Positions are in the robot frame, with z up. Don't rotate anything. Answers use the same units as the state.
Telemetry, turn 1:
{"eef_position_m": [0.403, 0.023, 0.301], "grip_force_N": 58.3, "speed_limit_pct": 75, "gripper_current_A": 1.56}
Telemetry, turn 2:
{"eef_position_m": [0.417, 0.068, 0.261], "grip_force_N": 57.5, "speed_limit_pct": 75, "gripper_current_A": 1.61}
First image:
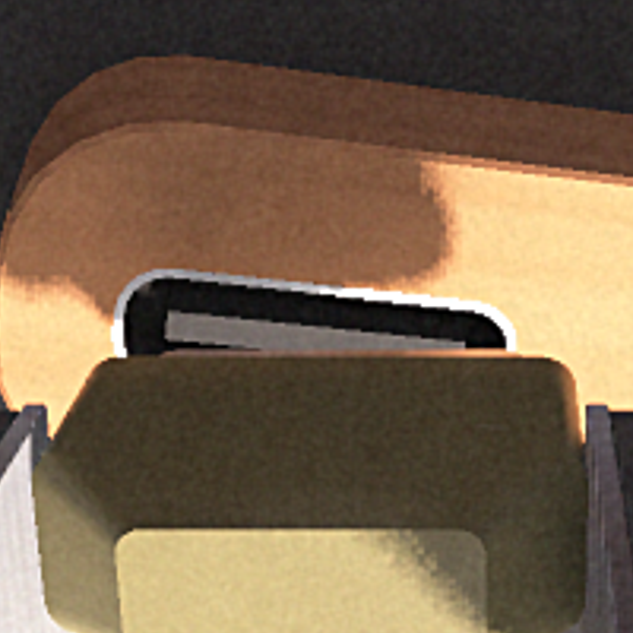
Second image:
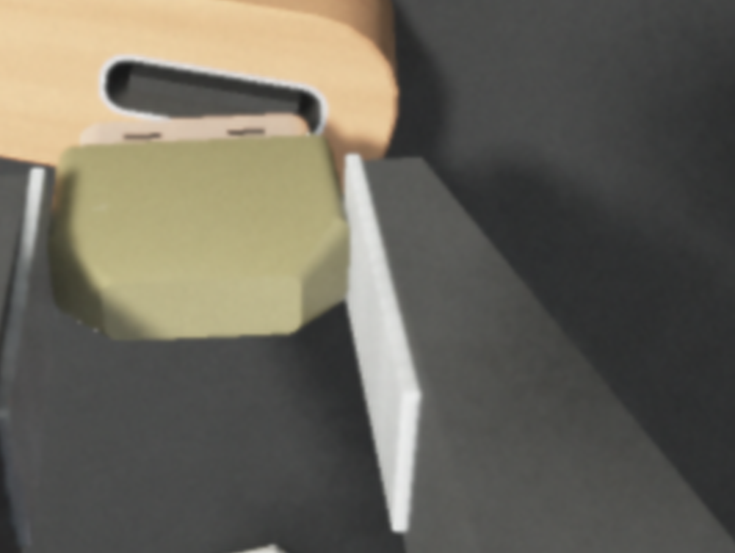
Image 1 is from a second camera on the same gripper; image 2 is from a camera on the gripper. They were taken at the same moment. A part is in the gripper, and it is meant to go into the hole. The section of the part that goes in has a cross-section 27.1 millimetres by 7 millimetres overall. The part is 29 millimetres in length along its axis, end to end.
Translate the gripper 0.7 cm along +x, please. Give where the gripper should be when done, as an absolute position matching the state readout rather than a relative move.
[0.424, 0.068, 0.261]
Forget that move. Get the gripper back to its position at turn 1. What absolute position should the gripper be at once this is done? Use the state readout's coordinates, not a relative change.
[0.403, 0.023, 0.301]
